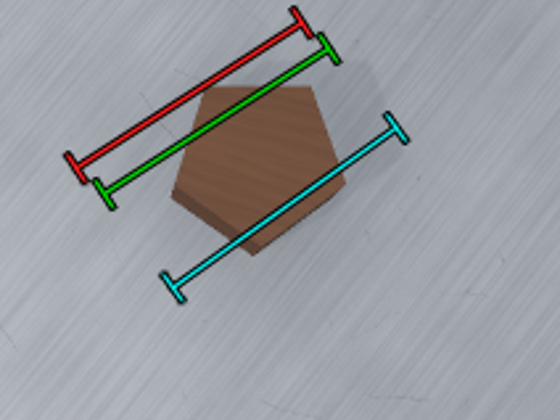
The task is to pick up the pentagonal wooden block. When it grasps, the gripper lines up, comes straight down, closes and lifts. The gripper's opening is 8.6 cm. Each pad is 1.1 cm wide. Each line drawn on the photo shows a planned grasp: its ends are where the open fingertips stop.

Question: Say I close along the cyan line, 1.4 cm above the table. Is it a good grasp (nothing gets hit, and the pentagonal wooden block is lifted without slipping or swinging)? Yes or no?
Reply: Yes
